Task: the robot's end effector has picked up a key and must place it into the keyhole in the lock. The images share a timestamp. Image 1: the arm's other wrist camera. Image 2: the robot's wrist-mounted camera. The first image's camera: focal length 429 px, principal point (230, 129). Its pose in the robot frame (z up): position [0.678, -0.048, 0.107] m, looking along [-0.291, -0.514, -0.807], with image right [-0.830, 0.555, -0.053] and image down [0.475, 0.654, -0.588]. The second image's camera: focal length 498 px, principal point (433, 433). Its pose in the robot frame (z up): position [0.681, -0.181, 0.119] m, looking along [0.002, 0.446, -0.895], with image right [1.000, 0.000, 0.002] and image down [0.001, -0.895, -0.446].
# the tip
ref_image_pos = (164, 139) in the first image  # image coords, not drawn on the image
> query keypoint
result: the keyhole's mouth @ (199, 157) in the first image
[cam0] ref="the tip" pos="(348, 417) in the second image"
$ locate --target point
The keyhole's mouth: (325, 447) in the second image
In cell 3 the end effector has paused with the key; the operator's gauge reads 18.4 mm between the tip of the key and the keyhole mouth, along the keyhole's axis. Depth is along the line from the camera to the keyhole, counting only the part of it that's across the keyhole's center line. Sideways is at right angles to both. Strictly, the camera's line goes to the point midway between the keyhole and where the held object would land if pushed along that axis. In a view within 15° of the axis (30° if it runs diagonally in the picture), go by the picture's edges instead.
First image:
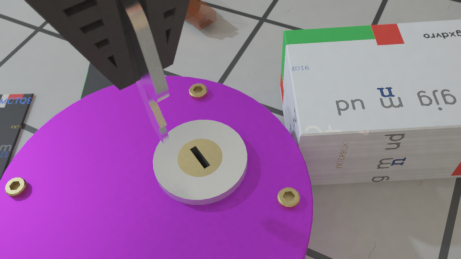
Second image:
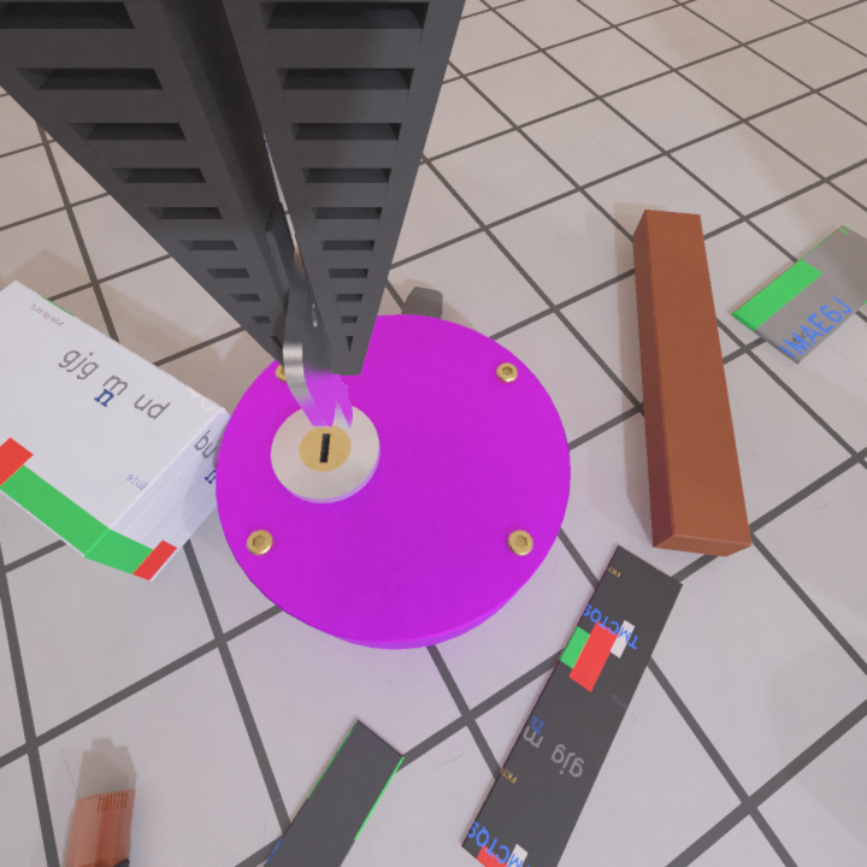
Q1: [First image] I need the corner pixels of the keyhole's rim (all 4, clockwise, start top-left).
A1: (189, 149), (195, 145), (210, 165), (204, 169)

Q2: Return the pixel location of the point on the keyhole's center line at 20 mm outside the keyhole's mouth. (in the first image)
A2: (192, 120)

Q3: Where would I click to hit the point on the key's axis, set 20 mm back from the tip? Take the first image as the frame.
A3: (146, 89)

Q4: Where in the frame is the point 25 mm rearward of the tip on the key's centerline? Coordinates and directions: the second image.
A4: (330, 372)

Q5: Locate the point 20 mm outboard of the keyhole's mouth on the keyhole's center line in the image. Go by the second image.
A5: (310, 414)

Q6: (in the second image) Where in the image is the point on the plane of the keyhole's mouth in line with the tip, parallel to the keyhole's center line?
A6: (358, 447)

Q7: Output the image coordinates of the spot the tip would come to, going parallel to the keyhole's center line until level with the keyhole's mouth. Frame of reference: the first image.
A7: (174, 172)

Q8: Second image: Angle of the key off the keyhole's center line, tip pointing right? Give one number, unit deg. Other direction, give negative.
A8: 2

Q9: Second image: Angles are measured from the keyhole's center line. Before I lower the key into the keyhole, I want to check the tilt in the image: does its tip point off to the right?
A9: Yes

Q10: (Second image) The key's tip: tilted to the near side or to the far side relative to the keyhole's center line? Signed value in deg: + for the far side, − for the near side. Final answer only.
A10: 6

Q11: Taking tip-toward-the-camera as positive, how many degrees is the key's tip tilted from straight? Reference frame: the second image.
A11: -6 degrees

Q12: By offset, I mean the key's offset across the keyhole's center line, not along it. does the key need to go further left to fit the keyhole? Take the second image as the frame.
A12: yes

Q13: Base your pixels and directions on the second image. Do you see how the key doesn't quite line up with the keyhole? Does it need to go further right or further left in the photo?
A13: It needs to go further left.
